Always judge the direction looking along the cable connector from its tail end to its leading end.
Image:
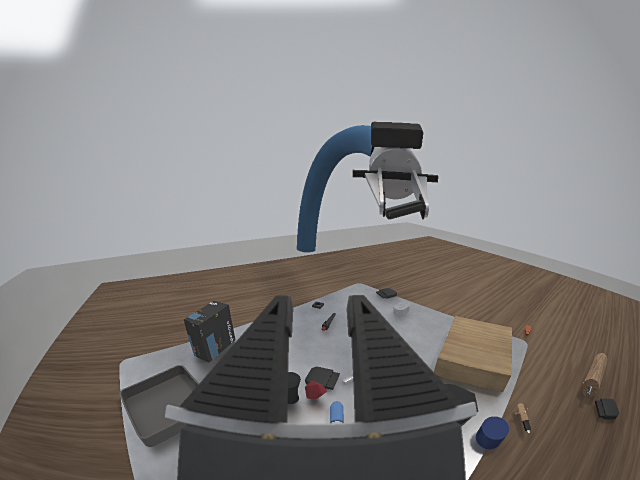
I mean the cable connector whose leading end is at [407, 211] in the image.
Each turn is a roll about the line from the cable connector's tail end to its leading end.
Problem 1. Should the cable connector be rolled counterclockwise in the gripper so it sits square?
Yes
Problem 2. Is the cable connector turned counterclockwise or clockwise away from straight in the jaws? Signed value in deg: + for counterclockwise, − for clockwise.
-19
